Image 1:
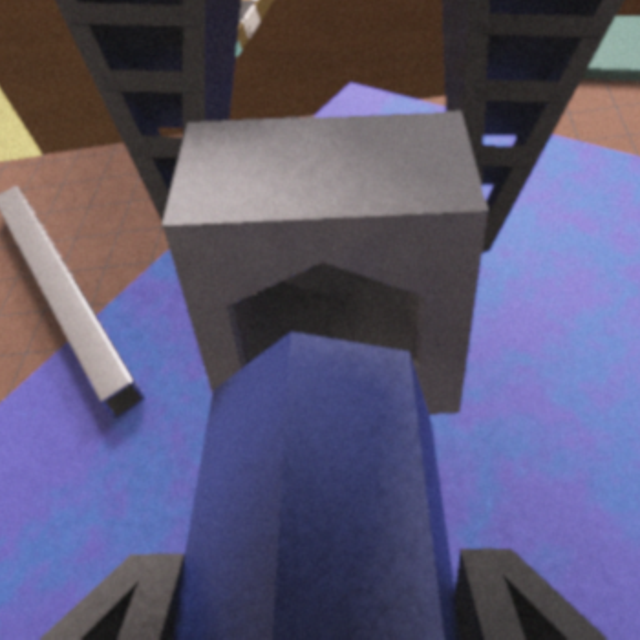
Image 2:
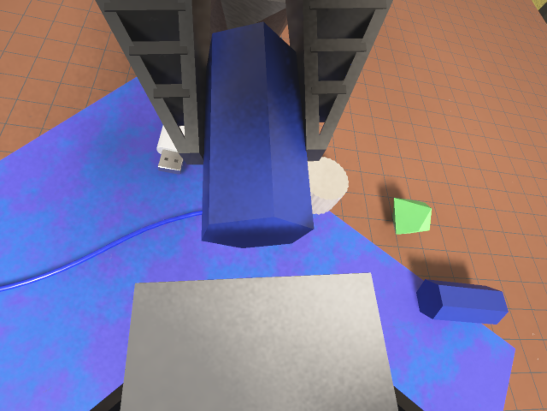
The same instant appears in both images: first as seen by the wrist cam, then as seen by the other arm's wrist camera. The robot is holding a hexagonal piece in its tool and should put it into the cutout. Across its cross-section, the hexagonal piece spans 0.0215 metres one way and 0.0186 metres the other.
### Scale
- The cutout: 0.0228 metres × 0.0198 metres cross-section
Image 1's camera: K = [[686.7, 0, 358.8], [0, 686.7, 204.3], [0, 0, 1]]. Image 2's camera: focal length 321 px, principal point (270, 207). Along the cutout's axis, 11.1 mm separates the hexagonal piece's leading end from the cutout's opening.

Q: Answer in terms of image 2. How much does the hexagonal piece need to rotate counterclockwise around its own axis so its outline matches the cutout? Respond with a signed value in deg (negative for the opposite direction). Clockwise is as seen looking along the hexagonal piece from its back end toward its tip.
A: -13
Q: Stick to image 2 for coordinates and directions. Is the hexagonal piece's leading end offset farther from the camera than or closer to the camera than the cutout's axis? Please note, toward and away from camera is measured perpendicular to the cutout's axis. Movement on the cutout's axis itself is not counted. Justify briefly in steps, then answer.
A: Image 2: tip at (255, 235), cutout at (256, 300)
Image 1: tip at (325, 407), cutout at (328, 336)
Let g be the gap along the axis, d the offset away from image 2's camera, and s the offset to the right in image 2
s ≈ 0.4 mm
In image 2 it looks 11.6 mm out along the axis: 0.99 g - 0.16 d = 11.6
In image 1 it looks 6.6 mm out along the axis: 0.79 g + 0.61 d - 0.01 s = 6.6
Solving: g = 11.1 mm, d = -3.6 mm
=> closer
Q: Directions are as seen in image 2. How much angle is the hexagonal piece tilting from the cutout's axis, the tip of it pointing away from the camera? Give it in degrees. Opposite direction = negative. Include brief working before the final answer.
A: Tip at (255, 235)
30 mm back along its center line: (251, 100)
If it were straight, that would be at (249, 109)
The difference has a component of 9.0 px closer to the camera
At about 3.25 px/mm, that's 9.0 / 3.25 = 2.8 mm
Its back end leans asin(2.8 / 30) = 5° that way, so its tip points farther from the camera
=> 5
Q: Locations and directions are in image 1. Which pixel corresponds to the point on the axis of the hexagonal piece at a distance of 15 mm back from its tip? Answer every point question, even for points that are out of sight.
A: (324, 567)
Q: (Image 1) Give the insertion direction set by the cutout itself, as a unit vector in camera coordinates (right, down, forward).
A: [-0.04, -0.66, 0.75]
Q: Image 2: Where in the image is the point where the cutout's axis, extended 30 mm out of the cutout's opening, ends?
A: (250, 160)
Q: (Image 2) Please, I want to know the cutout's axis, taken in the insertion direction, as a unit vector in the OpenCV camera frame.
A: [0.06, 0.90, -0.43]
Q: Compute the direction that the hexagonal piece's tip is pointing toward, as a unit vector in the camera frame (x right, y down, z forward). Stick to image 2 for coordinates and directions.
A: [0.05, 0.94, -0.34]
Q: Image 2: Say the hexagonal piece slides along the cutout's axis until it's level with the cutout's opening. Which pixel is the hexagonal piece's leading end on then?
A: (258, 296)
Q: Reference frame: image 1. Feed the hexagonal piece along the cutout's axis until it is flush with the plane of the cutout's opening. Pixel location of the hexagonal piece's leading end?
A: (324, 315)
